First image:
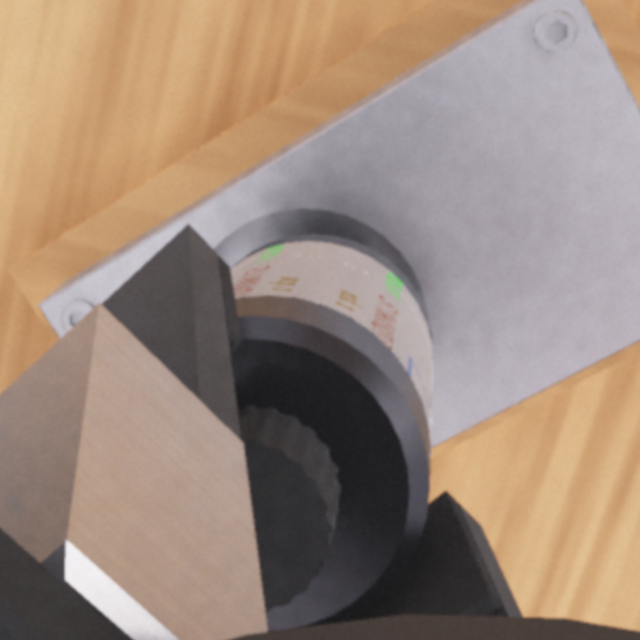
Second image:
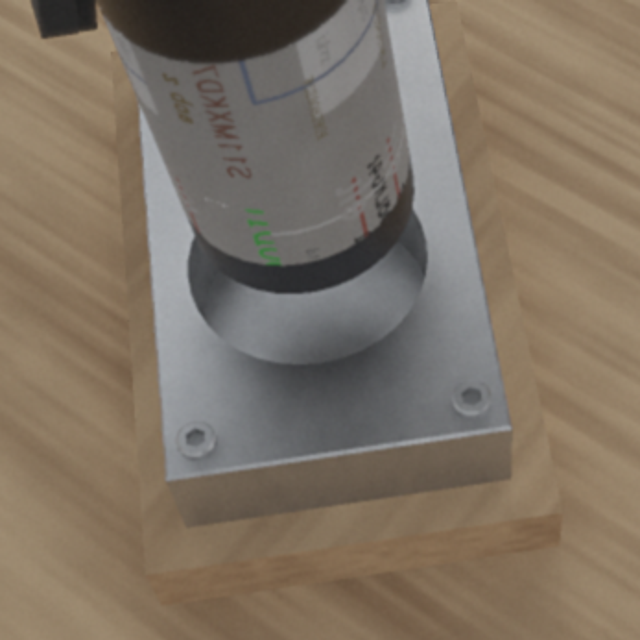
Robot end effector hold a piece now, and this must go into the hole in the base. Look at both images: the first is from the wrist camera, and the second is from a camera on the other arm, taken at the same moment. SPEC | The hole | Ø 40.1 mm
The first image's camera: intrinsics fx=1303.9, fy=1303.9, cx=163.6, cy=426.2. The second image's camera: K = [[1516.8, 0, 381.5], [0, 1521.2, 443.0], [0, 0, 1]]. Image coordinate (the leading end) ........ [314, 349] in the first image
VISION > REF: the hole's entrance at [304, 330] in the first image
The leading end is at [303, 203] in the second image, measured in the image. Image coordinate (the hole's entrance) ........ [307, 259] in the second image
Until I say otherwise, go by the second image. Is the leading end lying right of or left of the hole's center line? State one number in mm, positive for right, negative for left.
1.1
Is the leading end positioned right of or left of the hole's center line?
right
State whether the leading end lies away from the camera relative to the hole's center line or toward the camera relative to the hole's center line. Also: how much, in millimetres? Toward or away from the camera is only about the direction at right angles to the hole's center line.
away, 2.0 mm
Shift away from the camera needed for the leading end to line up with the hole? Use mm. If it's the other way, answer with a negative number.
-2.0
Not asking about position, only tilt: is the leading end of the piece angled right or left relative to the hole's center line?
right
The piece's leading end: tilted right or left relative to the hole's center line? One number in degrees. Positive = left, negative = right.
-3
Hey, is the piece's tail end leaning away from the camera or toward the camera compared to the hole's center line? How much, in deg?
toward, 1°
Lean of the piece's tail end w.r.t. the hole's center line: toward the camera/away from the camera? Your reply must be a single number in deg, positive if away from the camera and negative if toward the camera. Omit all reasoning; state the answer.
-1
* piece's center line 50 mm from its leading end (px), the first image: [276, 437]
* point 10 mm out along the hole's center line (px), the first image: [300, 346]
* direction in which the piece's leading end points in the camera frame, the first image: [0.20, -0.27, 0.94]
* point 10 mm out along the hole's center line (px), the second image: [300, 224]
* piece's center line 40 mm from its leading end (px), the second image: [254, 34]
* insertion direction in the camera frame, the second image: [0.06, 0.45, 0.89]
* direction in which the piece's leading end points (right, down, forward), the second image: [0.12, 0.43, 0.89]
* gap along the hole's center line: 12.4 mm
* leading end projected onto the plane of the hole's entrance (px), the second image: [311, 247]
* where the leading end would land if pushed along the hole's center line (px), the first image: [318, 329]
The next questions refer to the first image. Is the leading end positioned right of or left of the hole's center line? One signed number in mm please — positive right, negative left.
2.3
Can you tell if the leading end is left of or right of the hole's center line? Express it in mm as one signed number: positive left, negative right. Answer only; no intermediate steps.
-2.3
